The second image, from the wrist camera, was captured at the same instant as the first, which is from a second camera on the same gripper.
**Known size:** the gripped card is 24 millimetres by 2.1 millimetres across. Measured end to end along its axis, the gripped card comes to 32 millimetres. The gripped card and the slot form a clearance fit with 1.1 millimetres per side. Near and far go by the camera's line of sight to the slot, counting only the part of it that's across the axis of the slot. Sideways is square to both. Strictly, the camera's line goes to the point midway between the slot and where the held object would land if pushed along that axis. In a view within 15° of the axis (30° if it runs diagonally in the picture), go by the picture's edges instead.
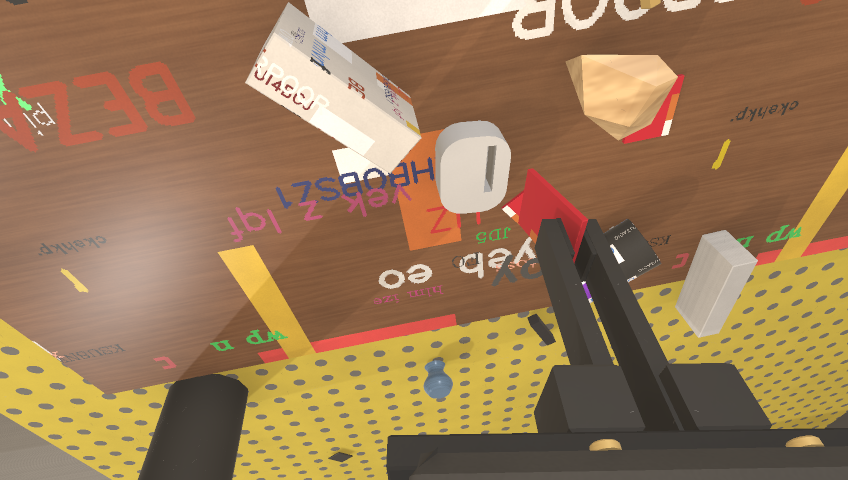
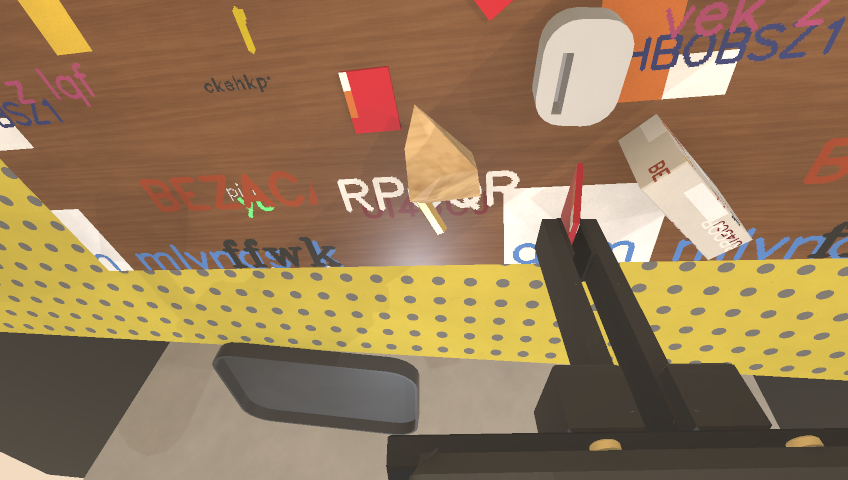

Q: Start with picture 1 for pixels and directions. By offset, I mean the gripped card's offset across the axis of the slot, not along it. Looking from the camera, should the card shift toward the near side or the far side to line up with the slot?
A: Far side
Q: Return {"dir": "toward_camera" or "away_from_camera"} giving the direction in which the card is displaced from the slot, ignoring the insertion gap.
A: {"dir": "toward_camera"}
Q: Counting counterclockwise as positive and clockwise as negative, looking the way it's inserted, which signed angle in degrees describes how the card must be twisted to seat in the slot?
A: 2°
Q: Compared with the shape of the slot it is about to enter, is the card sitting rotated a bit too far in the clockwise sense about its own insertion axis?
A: Yes
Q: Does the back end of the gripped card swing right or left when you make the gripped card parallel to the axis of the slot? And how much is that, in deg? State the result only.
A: Left, 11°
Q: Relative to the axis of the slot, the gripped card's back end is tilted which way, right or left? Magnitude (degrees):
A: Right, 11°
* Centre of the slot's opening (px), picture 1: (489, 169)
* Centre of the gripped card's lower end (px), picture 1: (524, 196)
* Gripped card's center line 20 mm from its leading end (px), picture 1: (554, 228)
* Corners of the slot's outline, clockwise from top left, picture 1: (487, 146), (496, 145), (491, 191), (483, 192)
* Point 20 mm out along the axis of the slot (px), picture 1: (501, 193)
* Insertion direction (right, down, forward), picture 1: [-0.14, -0.66, 0.74]
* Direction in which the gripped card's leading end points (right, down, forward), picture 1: [-0.33, -0.61, 0.72]
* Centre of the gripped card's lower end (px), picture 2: (571, 190)
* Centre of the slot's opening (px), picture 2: (562, 85)
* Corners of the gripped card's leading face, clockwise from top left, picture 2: (577, 162), (583, 163), (566, 214), (561, 213)
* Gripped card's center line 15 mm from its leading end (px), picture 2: (569, 216)
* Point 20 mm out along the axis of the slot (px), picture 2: (569, 107)
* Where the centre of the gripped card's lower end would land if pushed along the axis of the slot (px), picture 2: (555, 125)
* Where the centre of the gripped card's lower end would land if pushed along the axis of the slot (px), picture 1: (491, 135)
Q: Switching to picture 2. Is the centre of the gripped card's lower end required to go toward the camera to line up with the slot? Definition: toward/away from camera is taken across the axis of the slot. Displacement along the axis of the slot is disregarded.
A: Yes
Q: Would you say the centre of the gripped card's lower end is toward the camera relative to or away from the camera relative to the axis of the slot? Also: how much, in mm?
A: Away, 17.1 mm
